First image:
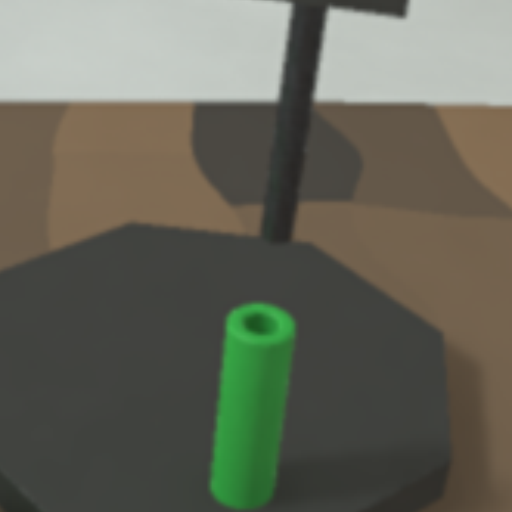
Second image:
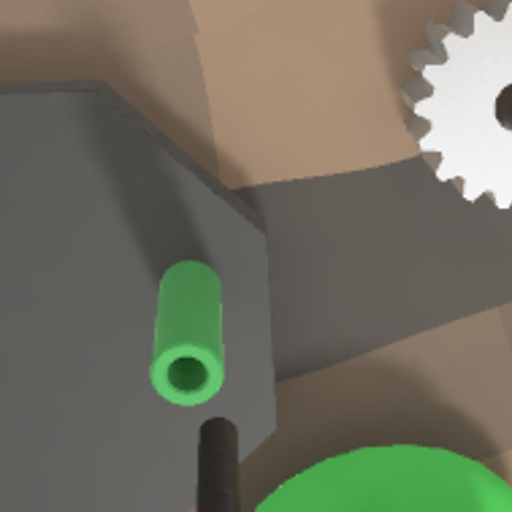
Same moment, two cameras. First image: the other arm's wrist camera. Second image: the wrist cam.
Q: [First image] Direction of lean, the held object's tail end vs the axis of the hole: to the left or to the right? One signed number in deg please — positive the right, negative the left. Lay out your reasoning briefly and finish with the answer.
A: Tip at (276, 236)
30 mm back along its center line: (306, 29)
If it were straight, that would be at (301, 29)
The difference has a component of 4.8 px to the right
At about 8.24 px/mm, that's 4.8 / 8.24 = 0.6 mm
Its tail end leans asin(0.6 / 30) = 1° that way, so its tip points to the left
So: +1
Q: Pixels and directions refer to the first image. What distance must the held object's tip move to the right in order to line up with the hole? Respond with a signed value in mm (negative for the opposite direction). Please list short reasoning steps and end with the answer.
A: Tip at (276, 236), hole at (261, 322)
Gap along the axis ≈ 17.0 mm
Pushed straight in, it lands at (263, 339)
Its miss has a component of 3.7 px to the right
Scale that way ≈ 7.17 px/mm
Offset = 3.7 / 7.17 = 0.5 mm
So: -0.5
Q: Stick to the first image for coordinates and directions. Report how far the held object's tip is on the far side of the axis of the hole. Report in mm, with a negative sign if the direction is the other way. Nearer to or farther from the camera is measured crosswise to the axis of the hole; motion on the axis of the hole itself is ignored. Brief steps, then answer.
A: The first image: tip at (276, 236), hole at (261, 322)
The second image: tip at (218, 432), hole at (187, 375)
Let g be the gap along the axis, d the offset away from the first image's camera, and s the offset to the right in the first image
s ≈ 0.5 mm
In the first image it looks 11.5 mm out along the axis: 0.81 g + 0.58 d = 11.5
In the second image it looks 3.9 mm across the axis (right is positive): -1.0 d - 0.09 s = 3.9
Solving: g = 17.0 mm, d = -3.9 mm
So: -3.9
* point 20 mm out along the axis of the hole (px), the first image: (276, 201)
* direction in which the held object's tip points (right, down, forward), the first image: [-0.13, 0.79, 0.60]
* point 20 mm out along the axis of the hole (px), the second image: (184, 450)
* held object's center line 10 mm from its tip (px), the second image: (218, 474)
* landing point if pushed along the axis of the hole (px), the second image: (216, 370)
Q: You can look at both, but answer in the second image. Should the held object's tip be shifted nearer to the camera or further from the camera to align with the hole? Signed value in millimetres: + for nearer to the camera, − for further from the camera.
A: -0.8
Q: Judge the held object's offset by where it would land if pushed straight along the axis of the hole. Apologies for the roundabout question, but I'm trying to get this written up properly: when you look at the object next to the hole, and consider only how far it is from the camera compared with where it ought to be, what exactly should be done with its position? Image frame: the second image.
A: Move it farther from the camera
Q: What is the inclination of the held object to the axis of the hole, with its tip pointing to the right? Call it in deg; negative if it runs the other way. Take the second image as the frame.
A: 0
